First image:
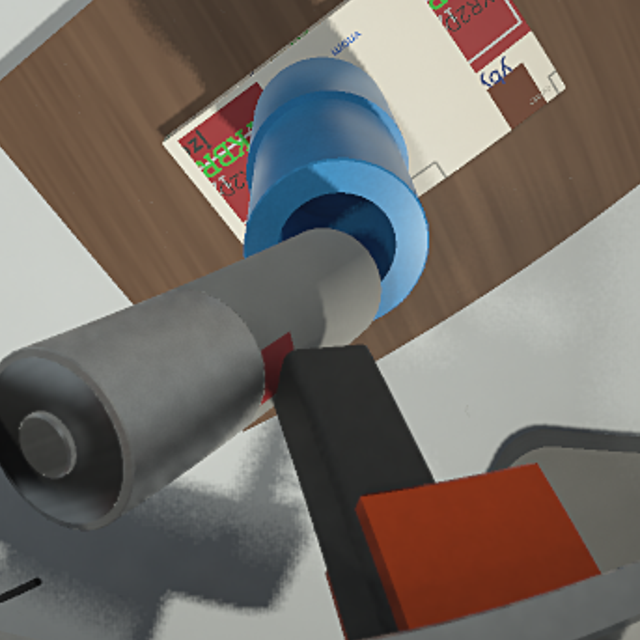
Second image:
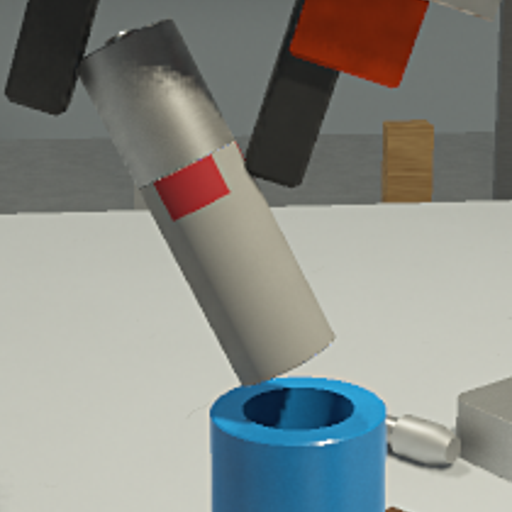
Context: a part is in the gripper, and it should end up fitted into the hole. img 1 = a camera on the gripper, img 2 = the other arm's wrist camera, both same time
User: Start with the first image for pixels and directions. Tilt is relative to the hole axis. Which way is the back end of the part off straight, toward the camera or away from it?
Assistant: Toward the camera, by 16°.

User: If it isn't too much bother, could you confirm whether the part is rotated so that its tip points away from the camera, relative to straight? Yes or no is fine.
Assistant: Yes

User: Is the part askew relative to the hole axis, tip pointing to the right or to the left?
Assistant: Right

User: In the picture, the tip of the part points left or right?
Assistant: right

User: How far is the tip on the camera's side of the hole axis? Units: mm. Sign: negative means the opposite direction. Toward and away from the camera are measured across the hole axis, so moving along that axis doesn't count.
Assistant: -1.7
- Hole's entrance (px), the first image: [337, 249]
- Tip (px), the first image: [326, 286]
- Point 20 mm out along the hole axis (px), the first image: [342, 302]
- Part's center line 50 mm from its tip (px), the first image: [164, 383]
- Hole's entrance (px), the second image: [298, 407]
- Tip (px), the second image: [288, 361]
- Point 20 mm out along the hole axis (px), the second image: [298, 314]
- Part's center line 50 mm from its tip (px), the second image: [171, 135]
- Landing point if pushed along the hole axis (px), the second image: [289, 412]
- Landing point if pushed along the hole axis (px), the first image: [324, 258]

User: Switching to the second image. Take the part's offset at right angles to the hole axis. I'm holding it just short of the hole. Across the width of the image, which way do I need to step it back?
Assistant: To the right.

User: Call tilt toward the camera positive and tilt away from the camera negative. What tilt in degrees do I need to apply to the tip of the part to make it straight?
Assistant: -9°

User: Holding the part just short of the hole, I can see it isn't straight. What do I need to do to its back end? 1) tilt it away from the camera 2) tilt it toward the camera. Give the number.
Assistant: 2
